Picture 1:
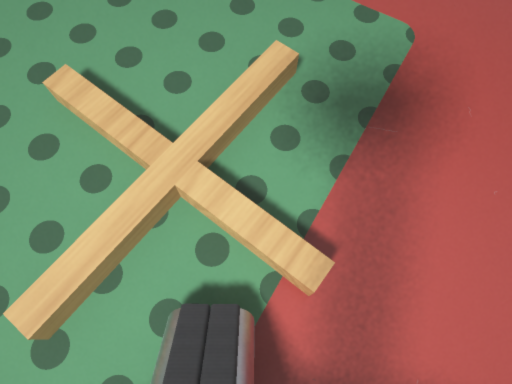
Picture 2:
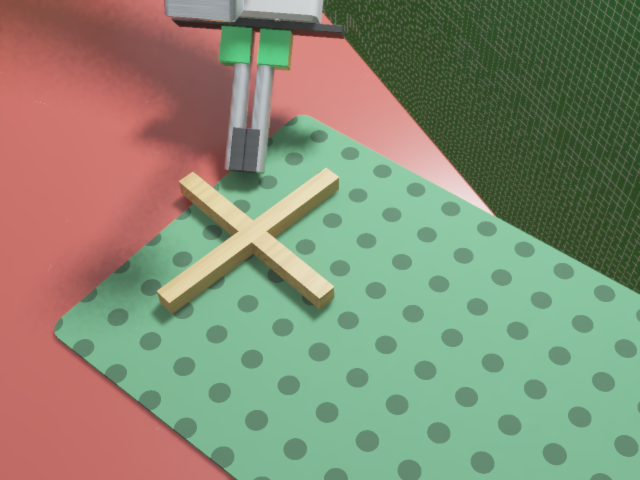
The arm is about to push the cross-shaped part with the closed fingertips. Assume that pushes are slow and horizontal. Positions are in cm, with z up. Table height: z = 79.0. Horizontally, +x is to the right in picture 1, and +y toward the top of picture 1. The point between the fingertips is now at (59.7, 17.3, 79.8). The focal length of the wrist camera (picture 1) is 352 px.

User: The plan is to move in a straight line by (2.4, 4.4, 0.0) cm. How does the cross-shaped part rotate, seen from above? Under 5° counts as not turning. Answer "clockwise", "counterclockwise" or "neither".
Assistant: counterclockwise

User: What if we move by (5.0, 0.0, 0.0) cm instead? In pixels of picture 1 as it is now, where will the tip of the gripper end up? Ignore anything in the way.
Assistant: (345, 320)
